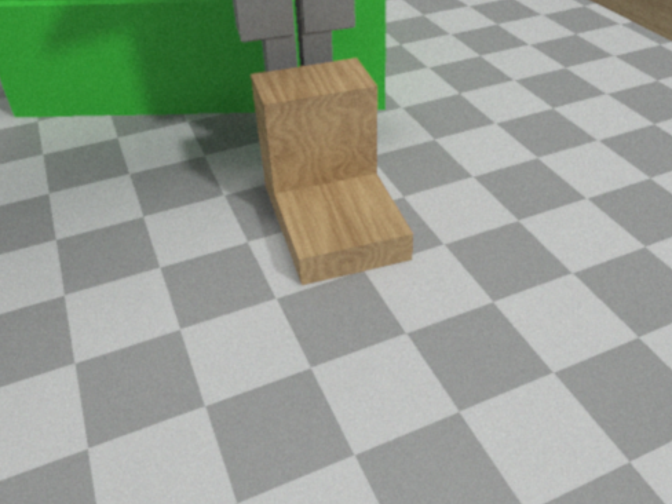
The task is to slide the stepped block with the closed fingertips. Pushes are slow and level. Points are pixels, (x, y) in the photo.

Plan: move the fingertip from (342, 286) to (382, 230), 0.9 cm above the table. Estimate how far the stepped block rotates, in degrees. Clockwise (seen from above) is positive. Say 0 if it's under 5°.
-13
